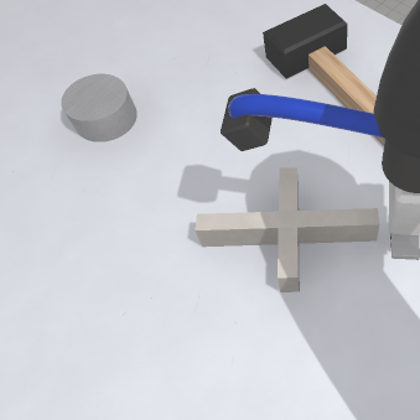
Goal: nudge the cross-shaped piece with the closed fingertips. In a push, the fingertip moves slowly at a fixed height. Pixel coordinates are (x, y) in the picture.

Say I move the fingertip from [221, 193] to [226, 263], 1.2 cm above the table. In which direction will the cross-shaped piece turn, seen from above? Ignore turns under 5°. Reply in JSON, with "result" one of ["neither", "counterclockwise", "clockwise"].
{"result": "counterclockwise"}
